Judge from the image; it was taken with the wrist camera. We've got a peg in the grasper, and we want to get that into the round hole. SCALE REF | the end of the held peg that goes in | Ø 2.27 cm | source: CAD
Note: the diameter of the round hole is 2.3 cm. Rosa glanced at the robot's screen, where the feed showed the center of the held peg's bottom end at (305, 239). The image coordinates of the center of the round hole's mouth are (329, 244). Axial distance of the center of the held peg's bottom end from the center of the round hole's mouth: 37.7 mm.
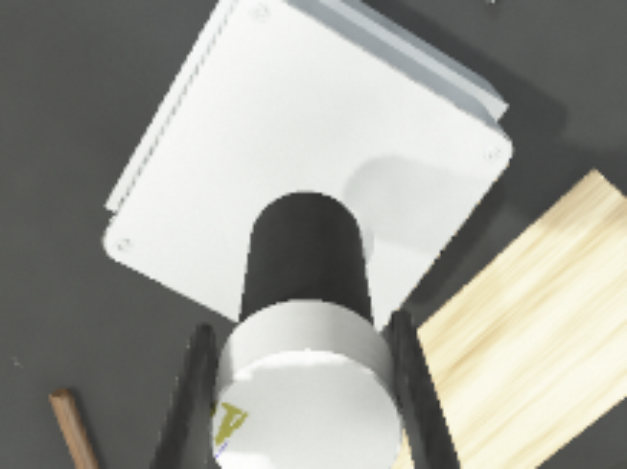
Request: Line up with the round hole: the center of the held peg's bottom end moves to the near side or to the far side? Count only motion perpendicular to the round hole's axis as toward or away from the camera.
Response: far side
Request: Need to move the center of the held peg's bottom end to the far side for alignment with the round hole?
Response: yes
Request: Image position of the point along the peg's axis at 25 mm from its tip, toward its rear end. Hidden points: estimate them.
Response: (305, 302)
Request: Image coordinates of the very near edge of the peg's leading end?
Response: (302, 194)
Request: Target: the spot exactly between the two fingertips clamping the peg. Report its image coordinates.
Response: (303, 351)
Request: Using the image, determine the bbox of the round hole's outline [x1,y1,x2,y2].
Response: [285, 203, 374, 283]
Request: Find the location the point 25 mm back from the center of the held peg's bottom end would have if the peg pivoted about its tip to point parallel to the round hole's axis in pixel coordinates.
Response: (308, 301)
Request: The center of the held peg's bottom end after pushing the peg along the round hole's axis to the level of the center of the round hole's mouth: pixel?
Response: (303, 173)
